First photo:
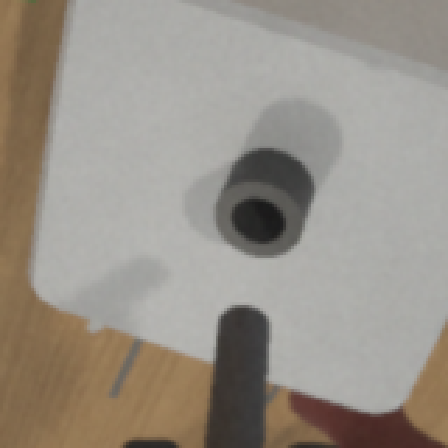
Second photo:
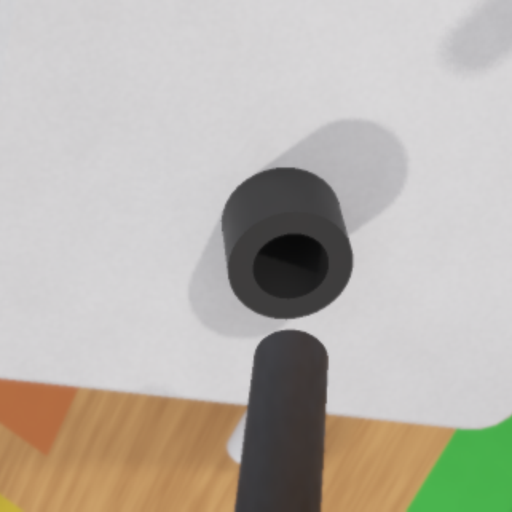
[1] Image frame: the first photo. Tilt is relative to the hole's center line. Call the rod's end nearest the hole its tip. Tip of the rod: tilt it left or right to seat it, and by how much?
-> Right by 9°

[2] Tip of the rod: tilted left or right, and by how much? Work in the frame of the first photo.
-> Left by 9°

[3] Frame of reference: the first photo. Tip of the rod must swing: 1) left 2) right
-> 2

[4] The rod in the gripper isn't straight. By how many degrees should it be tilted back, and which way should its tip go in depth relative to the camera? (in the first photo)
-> 4°, tip toward the camera

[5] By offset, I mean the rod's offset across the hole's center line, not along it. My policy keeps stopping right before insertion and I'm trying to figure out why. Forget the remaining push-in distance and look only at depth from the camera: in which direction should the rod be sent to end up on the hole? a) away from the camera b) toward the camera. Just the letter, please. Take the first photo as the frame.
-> b

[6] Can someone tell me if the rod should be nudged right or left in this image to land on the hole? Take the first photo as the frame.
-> It should be nudged left.

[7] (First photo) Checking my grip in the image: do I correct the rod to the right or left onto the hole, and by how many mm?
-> Left, 3.0 mm
